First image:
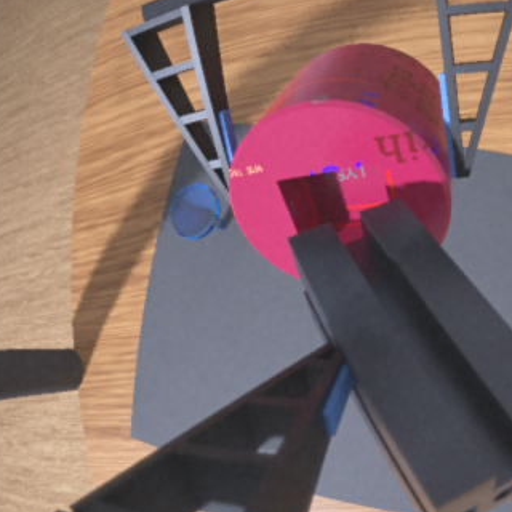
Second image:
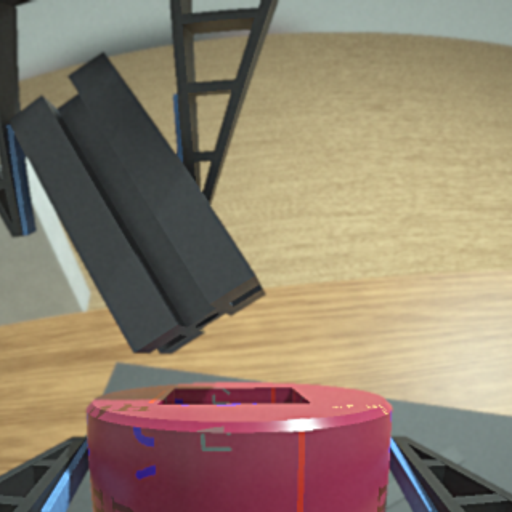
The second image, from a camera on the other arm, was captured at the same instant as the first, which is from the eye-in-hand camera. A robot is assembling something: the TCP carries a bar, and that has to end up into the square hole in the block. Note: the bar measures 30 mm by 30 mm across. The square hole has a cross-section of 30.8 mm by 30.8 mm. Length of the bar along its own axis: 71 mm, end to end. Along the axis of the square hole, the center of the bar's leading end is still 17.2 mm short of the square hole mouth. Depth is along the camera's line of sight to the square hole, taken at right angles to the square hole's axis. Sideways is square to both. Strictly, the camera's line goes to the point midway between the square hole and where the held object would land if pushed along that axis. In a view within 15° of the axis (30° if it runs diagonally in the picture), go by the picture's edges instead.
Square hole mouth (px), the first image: [340, 216]
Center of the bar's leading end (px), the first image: [352, 260]
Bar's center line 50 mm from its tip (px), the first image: [448, 407]
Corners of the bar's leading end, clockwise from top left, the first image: [287, 237], [399, 197], [405, 279], [312, 318]
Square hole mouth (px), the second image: [233, 394]
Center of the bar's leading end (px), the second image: [207, 320]
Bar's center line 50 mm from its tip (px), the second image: [110, 162]
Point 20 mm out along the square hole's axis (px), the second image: [233, 307]
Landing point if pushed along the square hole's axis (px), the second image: [208, 393]
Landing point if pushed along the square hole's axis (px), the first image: [362, 221]

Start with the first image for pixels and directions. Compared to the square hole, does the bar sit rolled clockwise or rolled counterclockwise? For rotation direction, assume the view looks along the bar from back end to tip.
Clockwise

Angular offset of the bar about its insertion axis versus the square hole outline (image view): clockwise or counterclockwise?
clockwise

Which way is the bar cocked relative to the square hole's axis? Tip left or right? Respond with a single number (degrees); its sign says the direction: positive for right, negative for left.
-30

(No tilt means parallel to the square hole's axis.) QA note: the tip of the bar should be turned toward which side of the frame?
Right

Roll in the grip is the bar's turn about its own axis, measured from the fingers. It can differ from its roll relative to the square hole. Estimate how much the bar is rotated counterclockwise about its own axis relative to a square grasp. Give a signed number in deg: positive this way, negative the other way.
-1

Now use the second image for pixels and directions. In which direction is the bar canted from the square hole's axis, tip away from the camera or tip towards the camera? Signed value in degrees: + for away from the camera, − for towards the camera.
-8

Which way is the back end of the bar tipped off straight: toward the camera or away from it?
The back end is tipped away from the camera.

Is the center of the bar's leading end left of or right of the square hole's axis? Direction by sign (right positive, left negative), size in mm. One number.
-6

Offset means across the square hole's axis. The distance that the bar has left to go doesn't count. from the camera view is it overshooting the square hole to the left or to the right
to the left
